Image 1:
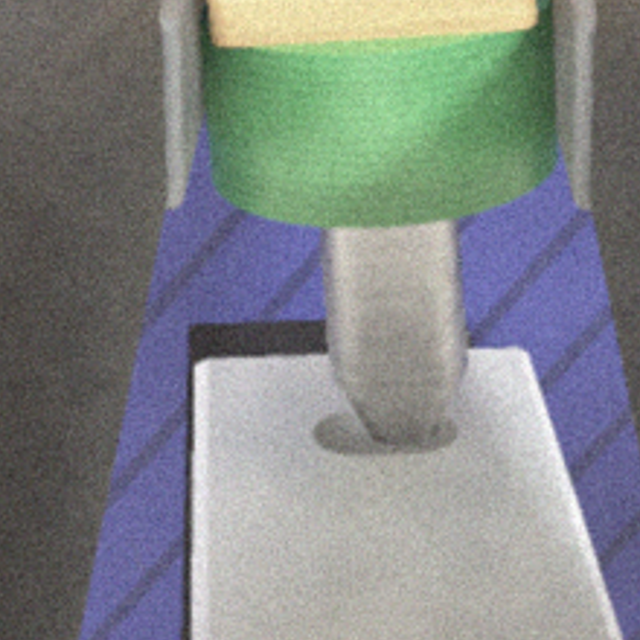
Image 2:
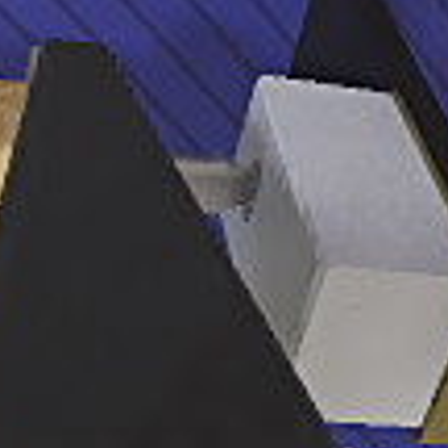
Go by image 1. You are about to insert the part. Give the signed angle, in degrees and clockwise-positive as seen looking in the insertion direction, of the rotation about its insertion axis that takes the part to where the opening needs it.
-5°
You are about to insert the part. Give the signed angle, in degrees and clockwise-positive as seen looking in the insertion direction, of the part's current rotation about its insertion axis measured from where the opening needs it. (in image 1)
+5°
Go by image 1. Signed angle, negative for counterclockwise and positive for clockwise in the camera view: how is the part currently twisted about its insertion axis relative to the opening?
5°
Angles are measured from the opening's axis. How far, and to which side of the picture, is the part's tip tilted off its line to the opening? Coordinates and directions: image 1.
4° to the right
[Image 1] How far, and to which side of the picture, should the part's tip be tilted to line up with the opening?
4° to the left
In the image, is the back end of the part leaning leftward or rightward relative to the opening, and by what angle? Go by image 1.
Leftward, 4°
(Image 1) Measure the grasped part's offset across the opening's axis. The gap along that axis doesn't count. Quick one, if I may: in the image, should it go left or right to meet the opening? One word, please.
left
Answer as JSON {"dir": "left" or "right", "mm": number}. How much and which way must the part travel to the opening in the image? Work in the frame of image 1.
{"dir": "left", "mm": 1.2}
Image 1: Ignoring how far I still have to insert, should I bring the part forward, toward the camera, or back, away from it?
I should bring it back.
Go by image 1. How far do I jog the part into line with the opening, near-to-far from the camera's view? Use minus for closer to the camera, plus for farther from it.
+0.9 mm
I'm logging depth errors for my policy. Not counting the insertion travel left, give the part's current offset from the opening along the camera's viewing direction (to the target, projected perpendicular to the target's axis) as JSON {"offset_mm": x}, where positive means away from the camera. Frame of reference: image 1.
{"offset_mm": -0.9}
